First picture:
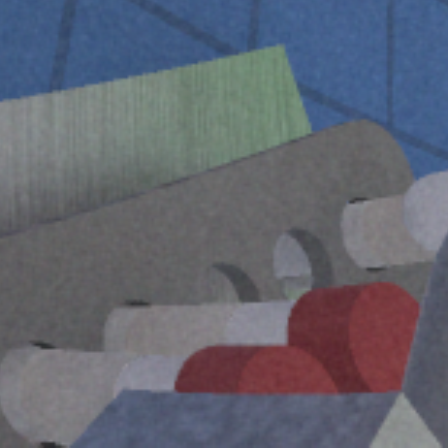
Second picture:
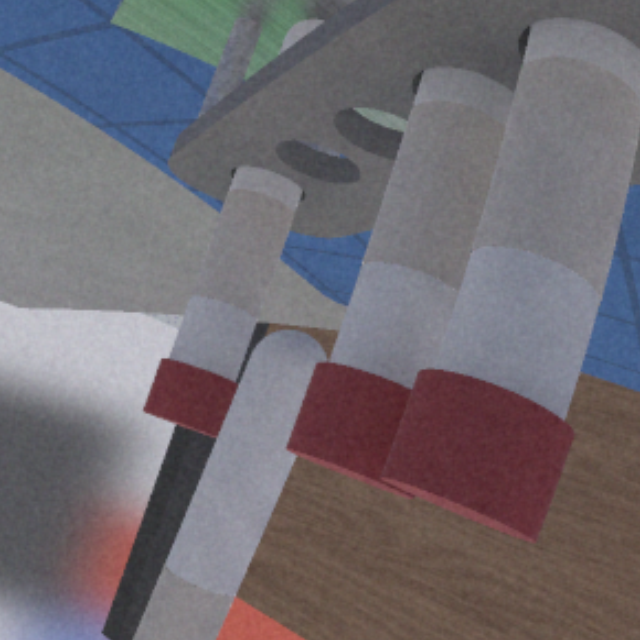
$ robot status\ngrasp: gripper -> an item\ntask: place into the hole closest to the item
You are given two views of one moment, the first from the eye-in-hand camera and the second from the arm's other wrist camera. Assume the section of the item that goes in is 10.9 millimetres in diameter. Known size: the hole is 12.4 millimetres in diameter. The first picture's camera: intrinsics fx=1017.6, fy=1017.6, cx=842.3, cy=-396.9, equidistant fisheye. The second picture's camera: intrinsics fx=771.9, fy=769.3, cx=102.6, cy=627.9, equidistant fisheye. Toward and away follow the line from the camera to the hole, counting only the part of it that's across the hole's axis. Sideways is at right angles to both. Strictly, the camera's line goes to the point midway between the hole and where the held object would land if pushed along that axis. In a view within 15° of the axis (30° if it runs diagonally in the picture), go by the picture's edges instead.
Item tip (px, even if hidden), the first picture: (410, 218)
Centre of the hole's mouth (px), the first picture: (304, 268)
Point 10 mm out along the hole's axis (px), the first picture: (353, 263)
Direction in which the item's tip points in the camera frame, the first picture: [-0.94, 0.35, 0.00]
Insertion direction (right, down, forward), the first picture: [-0.92, 0.38, 0.07]
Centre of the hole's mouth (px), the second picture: (318, 162)
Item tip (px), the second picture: (303, 333)
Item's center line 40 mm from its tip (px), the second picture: (192, 596)
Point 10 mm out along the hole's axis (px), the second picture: (297, 223)
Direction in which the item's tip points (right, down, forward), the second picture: [0.35, -0.88, -0.32]
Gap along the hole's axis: 24.5 mm
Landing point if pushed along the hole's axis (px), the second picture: (356, 178)
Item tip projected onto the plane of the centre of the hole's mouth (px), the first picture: (283, 236)

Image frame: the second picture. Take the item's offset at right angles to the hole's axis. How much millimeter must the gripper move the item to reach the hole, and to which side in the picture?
5.7 mm to the left

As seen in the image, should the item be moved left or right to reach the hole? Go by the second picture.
Left

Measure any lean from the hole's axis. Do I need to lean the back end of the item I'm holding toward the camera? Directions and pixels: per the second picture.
Yes.

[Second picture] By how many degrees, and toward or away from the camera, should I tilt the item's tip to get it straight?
4 degrees, away from the camera.
